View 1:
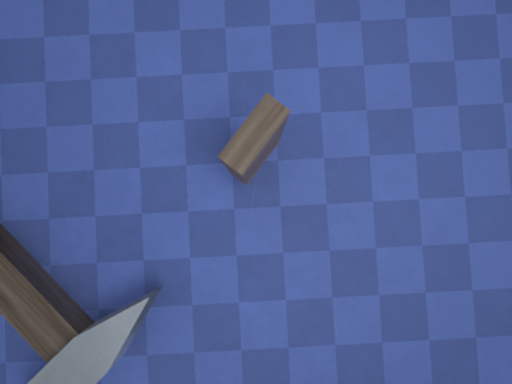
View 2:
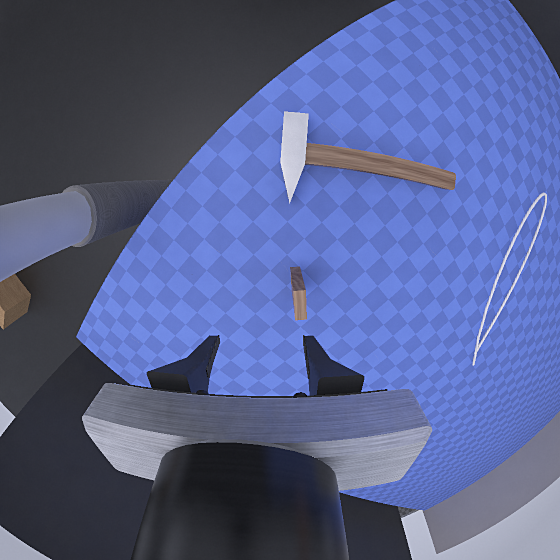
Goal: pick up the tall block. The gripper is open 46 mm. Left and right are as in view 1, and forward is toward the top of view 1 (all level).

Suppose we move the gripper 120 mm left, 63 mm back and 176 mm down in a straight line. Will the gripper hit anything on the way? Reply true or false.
true
